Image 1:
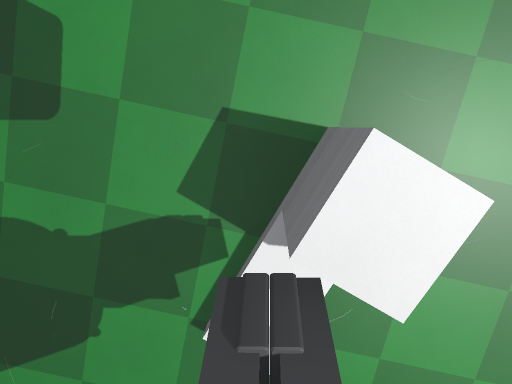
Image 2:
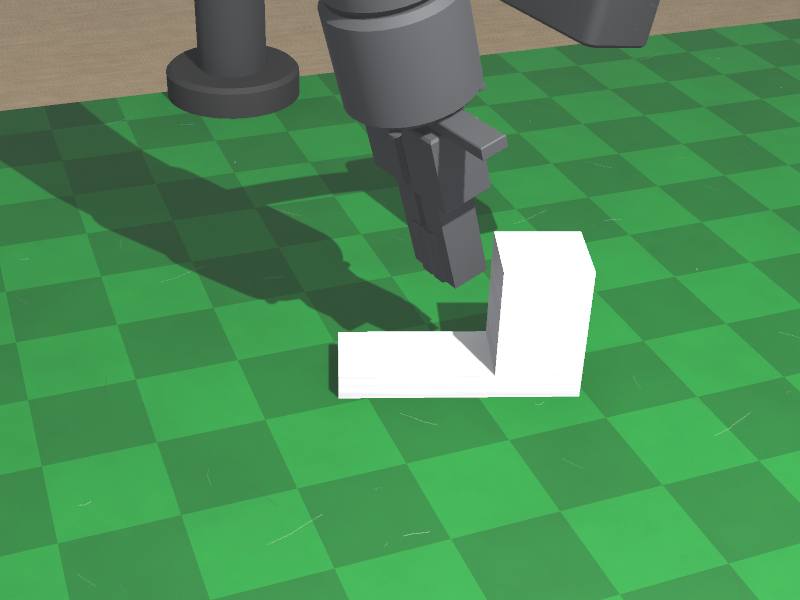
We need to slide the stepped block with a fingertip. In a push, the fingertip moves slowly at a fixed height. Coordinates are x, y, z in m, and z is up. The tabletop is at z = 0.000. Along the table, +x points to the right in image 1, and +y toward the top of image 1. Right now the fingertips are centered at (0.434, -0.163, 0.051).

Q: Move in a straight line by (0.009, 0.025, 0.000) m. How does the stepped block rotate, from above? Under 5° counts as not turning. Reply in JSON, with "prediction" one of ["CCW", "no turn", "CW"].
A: {"prediction": "CW"}

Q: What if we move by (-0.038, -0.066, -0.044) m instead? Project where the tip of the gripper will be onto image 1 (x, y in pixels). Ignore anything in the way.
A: (189, 379)

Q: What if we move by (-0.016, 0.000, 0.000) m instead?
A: (218, 297)

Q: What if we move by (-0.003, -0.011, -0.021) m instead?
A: (261, 298)
